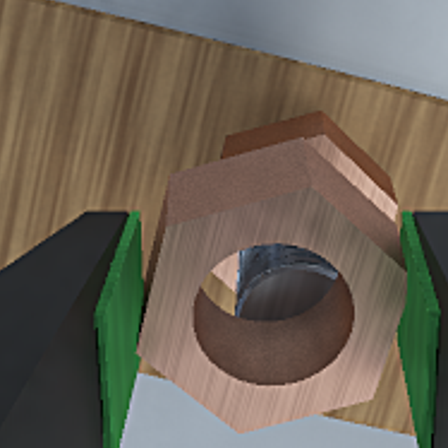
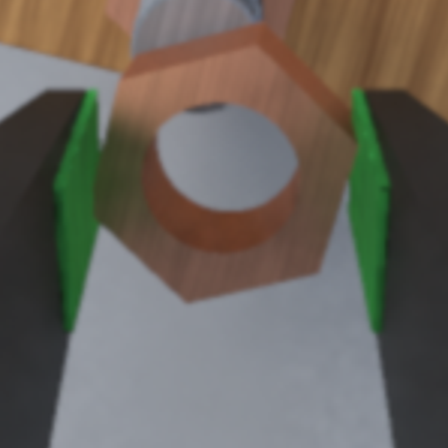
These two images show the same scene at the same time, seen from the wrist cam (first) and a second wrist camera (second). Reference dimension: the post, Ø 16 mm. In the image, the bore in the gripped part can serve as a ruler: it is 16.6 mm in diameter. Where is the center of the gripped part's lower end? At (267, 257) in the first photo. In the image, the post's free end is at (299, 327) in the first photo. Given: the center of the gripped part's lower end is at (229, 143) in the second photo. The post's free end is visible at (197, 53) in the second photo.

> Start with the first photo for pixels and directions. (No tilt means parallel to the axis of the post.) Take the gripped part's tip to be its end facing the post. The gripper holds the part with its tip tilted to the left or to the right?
The tip is tilted to the left.

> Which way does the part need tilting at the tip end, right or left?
Right

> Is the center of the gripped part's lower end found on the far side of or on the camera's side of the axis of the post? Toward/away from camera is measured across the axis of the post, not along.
camera's side

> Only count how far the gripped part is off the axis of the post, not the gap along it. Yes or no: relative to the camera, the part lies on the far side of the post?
No

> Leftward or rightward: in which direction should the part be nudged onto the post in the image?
Rightward

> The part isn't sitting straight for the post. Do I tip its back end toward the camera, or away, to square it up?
Toward

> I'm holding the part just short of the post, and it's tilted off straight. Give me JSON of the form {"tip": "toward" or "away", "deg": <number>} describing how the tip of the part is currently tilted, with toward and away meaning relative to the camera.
{"tip": "toward", "deg": 5}
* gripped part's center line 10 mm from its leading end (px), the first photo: (271, 300)
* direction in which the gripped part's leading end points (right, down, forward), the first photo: [-0.06, -0.41, 0.91]
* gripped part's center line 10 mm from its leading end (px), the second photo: (222, 169)
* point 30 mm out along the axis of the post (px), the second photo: (186, 150)
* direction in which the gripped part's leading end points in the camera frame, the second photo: [0.06, -0.23, 0.97]
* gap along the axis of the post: 3.0 mm
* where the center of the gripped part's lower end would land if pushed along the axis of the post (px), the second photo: (229, 133)
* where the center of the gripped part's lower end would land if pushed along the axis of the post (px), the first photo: (267, 247)

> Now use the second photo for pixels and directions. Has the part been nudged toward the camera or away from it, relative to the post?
Away from it

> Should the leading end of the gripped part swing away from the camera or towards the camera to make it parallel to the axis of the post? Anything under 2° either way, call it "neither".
towards

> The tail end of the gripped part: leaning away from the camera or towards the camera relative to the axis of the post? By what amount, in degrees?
towards, 5°
